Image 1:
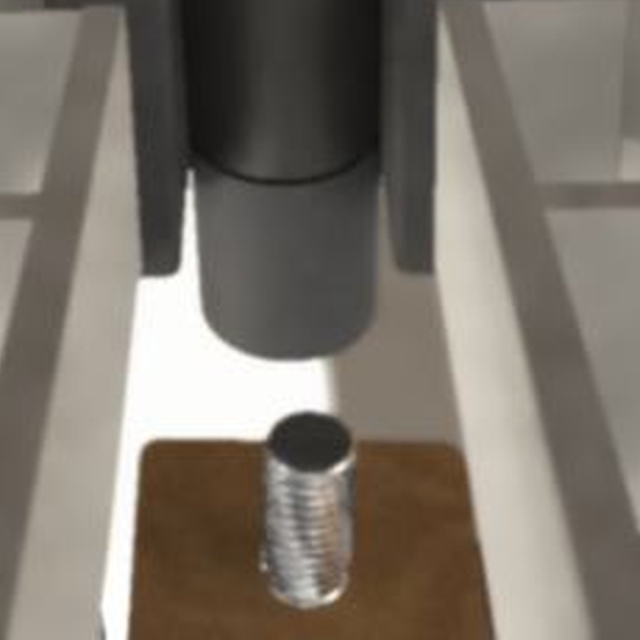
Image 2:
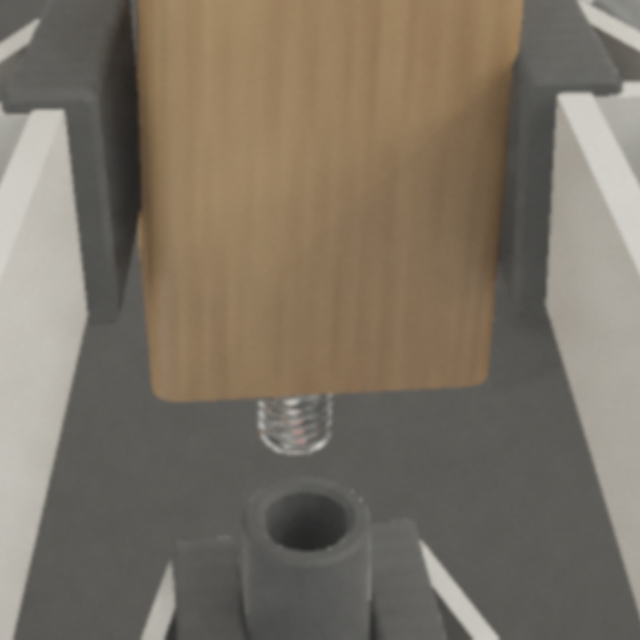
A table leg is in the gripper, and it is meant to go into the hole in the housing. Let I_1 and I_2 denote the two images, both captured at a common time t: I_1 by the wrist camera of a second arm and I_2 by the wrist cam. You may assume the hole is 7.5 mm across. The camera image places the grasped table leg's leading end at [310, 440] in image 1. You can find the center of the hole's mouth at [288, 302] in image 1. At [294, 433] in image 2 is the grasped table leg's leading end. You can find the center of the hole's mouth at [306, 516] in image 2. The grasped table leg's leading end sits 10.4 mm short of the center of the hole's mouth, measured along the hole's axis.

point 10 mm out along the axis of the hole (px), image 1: [291, 415]
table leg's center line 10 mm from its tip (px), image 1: [306, 544]
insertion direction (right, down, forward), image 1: [-0.05, -0.84, -0.54]
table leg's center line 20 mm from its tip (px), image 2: [302, 221]
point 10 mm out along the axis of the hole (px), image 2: [305, 422]
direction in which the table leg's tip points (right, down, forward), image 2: [0.00, 0.91, 0.42]
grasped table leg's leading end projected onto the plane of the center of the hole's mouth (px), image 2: [295, 532]
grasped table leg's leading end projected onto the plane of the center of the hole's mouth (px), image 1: [308, 322]
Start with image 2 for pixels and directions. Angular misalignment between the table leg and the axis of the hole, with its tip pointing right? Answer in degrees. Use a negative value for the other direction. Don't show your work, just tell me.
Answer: -2
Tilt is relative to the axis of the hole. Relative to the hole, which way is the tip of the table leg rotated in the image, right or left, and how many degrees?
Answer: Left, 2 degrees
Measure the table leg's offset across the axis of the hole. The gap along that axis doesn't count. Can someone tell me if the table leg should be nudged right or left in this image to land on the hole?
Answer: It should be nudged right.
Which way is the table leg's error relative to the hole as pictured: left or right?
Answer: Left
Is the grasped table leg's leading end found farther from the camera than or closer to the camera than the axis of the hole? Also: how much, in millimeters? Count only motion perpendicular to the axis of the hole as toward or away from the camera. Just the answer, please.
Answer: 1.9 mm closer
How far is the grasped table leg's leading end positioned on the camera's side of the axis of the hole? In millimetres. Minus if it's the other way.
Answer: 1.9
